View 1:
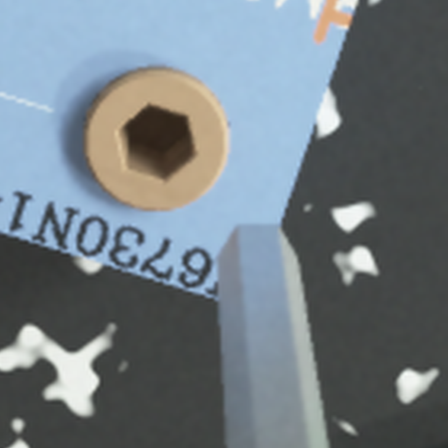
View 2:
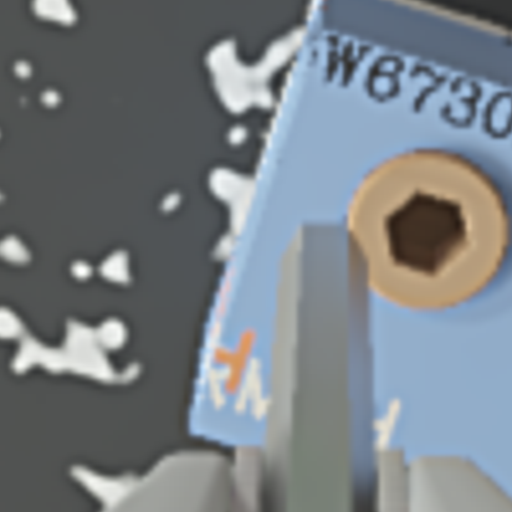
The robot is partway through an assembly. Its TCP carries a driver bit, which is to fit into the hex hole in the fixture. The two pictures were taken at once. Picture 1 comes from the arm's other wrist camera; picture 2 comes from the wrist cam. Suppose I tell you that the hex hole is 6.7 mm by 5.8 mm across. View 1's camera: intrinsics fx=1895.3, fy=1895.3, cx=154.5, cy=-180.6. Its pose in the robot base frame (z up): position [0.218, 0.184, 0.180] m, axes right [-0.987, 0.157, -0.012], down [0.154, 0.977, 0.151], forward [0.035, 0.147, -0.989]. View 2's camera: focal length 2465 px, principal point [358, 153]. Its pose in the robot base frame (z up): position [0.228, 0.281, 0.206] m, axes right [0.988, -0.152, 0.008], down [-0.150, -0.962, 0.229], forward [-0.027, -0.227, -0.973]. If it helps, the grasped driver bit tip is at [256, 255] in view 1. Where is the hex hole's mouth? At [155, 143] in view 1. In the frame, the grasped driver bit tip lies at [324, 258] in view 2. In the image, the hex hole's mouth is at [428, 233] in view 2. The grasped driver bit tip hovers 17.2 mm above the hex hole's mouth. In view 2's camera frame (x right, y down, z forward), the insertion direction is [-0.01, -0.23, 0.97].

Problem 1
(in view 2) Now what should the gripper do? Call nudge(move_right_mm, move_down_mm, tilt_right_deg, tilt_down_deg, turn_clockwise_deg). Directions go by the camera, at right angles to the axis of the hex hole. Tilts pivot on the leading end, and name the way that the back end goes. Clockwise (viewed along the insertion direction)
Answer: nudge(7.6, 2.9, 0, 0, 17)
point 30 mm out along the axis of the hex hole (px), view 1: [150, 286]
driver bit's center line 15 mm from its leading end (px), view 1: [266, 341]
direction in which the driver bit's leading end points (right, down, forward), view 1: [0.01, -0.15, 0.99]
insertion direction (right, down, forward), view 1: [0.01, -0.15, 0.99]
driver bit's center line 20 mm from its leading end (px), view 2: [322, 349]
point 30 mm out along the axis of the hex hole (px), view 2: [445, 358]
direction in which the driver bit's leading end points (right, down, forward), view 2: [-0.01, -0.23, 0.97]
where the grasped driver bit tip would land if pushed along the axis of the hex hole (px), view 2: [325, 195]
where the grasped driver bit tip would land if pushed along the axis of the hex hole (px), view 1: [248, 177]
